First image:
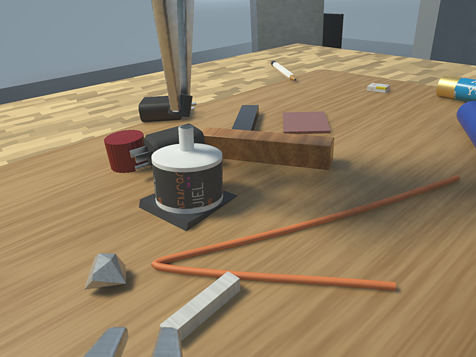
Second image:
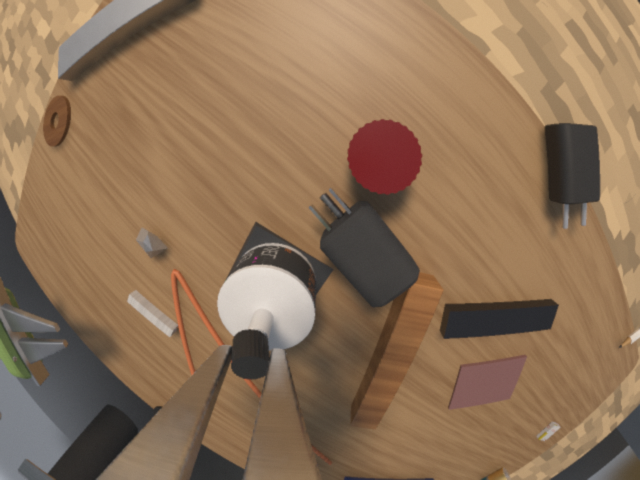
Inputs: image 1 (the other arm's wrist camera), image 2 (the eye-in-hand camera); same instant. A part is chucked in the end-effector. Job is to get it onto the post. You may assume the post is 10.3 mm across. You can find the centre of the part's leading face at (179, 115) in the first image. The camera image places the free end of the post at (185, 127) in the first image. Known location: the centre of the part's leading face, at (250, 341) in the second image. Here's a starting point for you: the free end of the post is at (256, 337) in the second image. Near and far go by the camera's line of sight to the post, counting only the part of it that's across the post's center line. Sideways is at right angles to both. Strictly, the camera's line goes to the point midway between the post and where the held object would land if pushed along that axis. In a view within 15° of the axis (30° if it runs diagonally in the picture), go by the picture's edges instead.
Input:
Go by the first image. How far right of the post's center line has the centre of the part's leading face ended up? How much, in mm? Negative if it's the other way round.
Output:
-4.2
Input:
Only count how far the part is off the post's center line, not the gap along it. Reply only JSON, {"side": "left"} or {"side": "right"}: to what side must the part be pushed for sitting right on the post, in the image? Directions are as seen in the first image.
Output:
{"side": "right"}
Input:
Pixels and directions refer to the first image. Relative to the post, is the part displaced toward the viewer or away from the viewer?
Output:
Away from the viewer
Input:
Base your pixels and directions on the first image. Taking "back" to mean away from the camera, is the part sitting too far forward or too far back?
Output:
too far back
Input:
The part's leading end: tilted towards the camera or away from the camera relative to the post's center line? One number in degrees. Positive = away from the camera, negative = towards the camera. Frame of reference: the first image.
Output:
-8.3
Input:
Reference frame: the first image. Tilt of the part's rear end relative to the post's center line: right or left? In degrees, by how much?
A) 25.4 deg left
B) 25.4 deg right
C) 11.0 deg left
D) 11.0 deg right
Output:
D
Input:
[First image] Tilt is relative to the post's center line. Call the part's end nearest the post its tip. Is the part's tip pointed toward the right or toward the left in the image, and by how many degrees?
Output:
Toward the left, 11.0°
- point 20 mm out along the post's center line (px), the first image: (184, 98)
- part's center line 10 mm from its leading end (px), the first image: (180, 100)
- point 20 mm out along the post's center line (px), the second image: (247, 367)
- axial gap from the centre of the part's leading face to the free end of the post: 8.5 mm
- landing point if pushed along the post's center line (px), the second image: (254, 329)
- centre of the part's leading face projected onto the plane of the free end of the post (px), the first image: (179, 127)
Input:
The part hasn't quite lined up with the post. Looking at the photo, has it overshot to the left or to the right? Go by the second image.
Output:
It has overshot to the left.
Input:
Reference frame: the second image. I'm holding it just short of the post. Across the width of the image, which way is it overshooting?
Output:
To the left.
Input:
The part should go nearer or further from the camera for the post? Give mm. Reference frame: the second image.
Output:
Further, 3.8 mm.
